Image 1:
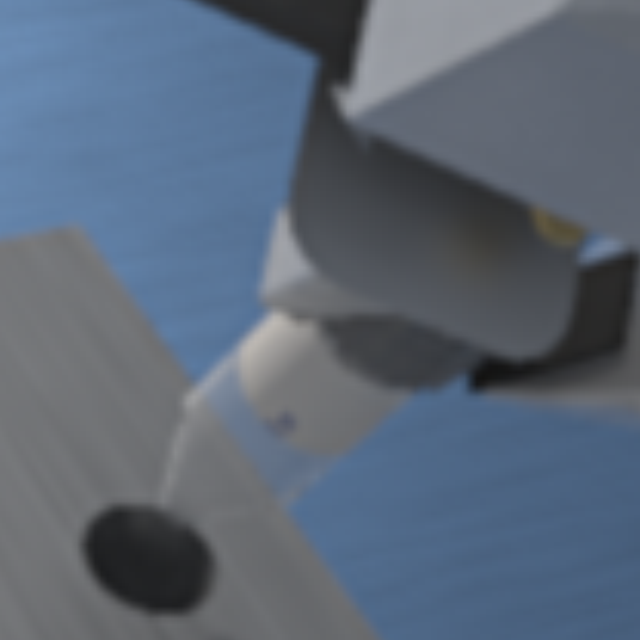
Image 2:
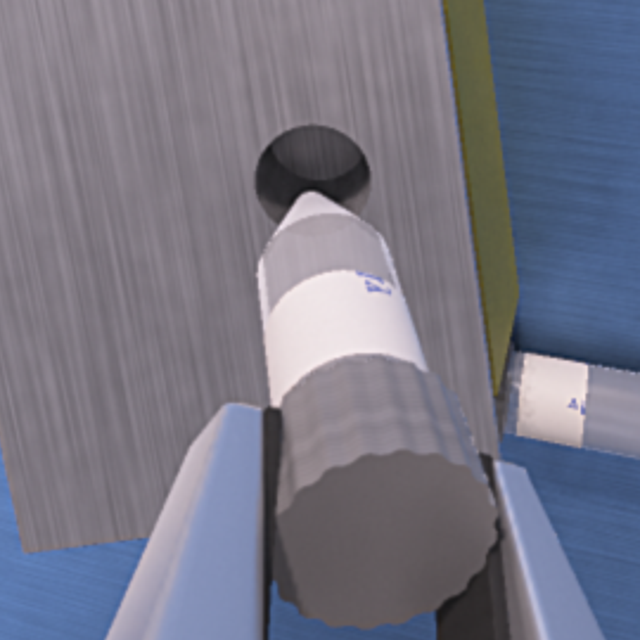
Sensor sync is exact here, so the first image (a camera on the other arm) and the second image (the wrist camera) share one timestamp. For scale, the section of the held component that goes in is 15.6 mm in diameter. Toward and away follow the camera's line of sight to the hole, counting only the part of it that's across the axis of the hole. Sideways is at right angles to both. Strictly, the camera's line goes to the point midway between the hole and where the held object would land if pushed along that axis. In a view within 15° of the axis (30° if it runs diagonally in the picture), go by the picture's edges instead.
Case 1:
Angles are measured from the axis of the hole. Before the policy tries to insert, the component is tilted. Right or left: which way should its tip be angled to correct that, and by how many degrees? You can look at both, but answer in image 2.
Right, 11 degrees
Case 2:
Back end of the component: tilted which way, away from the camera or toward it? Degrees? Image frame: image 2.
Away from the camera, 10°
